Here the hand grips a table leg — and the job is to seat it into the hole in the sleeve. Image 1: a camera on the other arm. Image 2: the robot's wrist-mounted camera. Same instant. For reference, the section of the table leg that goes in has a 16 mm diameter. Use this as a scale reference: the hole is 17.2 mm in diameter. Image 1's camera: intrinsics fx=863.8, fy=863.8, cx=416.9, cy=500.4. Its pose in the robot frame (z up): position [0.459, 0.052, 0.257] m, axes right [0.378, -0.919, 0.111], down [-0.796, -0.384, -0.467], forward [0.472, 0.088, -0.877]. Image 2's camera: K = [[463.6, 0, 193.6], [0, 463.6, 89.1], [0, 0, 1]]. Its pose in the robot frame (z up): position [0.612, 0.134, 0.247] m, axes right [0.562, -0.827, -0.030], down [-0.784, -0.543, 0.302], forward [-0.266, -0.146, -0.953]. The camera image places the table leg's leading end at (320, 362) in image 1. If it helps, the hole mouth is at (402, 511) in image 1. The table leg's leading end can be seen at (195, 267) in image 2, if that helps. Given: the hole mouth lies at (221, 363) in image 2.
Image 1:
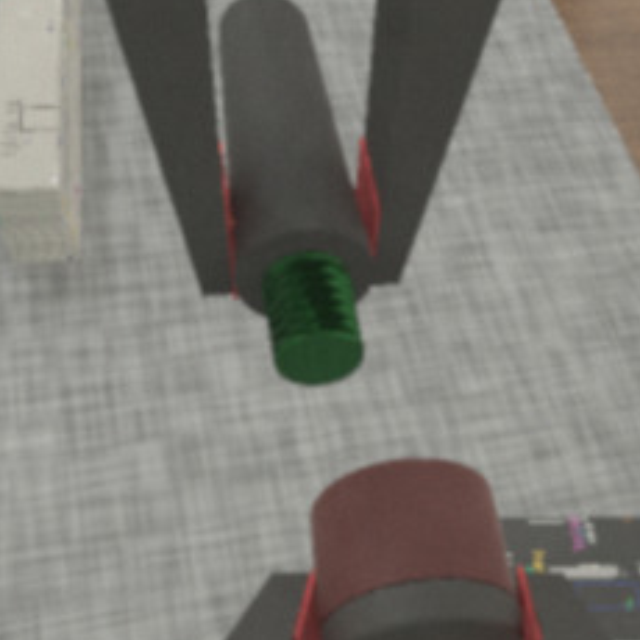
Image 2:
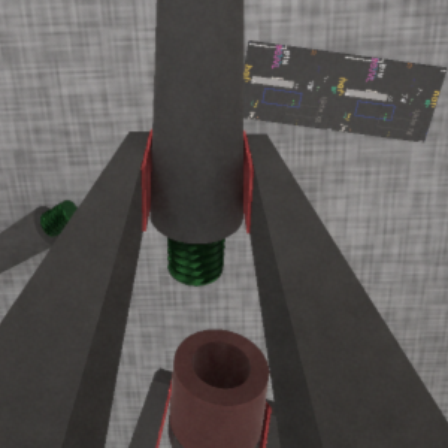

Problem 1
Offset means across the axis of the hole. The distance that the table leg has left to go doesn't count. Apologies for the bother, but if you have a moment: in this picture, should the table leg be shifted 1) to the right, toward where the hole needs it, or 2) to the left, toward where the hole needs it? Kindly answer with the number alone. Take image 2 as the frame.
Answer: 1
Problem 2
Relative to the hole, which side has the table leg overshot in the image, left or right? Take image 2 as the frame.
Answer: Left
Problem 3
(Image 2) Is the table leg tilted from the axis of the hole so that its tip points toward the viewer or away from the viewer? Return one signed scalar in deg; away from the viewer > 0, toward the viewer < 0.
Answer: 7
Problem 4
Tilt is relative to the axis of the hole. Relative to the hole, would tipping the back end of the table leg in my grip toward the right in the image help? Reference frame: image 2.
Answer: Yes
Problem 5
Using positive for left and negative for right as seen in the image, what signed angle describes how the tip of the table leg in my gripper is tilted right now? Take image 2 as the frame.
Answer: -3°
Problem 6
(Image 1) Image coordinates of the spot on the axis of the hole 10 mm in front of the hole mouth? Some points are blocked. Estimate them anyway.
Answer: (394, 457)
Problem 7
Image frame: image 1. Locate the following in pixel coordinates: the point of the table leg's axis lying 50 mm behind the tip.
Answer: (283, 145)
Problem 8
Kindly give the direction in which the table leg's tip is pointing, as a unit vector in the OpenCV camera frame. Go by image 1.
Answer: [0.19, 0.89, -0.41]
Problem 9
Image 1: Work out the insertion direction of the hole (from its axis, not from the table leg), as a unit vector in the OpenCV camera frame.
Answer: [0.14, 0.84, -0.53]
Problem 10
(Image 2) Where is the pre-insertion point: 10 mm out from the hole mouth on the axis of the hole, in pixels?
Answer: (224, 334)
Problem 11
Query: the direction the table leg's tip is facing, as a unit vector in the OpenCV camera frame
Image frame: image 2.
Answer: [-0.01, 0.94, 0.33]
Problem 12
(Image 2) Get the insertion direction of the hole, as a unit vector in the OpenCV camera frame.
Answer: [-0.08, 0.97, 0.22]
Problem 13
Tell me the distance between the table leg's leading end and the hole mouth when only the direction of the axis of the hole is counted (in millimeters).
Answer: 30.5 mm
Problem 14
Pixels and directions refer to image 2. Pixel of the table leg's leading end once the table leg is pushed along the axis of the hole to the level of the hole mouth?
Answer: (187, 360)
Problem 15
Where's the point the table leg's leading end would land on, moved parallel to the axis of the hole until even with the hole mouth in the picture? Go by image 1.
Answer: (336, 516)
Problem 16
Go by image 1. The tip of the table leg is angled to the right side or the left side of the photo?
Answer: It is angled to the right side.
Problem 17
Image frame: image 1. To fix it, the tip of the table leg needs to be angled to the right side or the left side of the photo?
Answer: It needs to be angled to the left side.
